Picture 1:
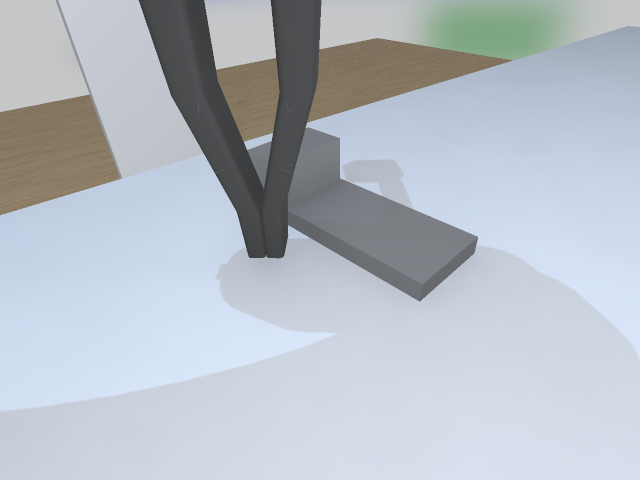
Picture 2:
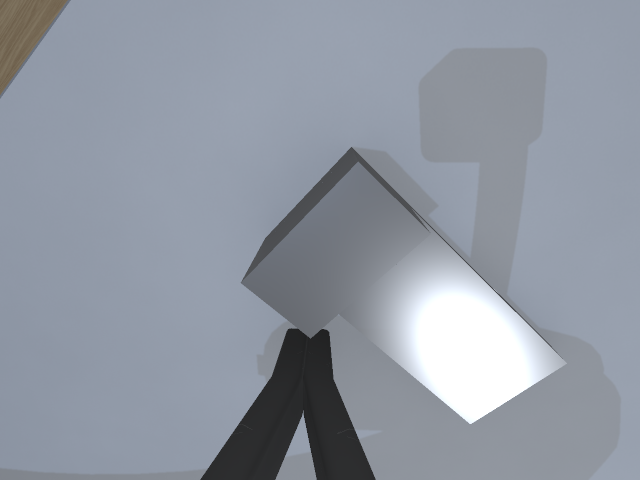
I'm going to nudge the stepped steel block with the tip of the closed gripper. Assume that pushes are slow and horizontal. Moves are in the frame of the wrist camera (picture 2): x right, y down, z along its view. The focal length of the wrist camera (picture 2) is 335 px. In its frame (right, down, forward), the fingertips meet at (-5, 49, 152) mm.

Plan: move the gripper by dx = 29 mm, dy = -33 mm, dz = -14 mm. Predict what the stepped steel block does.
It slides along with almost no turn.
